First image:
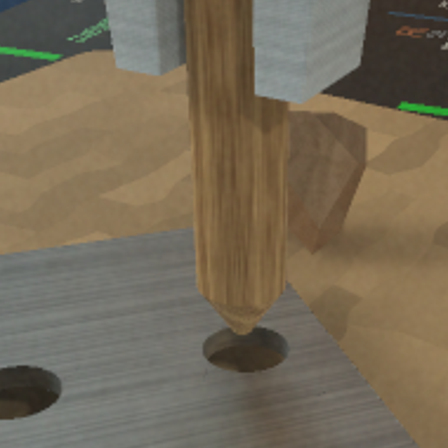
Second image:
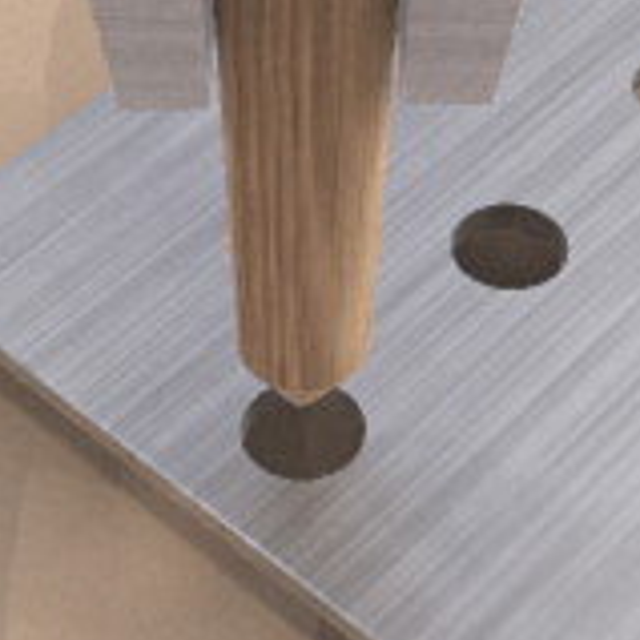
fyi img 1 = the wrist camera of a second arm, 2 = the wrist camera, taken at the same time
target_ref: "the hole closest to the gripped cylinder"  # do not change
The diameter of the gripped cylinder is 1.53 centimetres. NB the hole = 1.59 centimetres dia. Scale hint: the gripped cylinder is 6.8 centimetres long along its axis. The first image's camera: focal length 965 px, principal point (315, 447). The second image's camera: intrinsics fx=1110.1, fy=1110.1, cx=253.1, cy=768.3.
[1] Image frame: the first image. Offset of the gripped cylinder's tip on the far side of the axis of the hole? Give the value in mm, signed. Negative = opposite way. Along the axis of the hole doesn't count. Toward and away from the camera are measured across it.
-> -1.2

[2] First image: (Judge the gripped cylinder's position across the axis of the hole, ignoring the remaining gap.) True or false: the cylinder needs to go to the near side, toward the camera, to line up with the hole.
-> False

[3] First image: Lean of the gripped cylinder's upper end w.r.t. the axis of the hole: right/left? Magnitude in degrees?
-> 0°

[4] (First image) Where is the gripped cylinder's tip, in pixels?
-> (242, 329)

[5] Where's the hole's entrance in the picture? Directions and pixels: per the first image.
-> (246, 348)

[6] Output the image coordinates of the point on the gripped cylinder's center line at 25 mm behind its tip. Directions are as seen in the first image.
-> (240, 196)

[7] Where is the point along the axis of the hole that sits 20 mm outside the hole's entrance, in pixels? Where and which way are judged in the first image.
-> (244, 247)

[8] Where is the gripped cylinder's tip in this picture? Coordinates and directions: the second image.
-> (302, 395)

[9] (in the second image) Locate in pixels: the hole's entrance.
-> (302, 428)

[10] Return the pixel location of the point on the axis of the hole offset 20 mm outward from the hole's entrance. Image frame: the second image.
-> (303, 305)

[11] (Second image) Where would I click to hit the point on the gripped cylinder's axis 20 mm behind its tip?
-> (303, 262)

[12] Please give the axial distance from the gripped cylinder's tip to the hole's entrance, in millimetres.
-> 4.6

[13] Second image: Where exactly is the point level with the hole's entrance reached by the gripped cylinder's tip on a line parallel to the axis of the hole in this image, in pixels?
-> (302, 420)

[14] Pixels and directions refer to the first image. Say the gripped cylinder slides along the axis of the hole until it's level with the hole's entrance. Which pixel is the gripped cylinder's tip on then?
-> (242, 351)
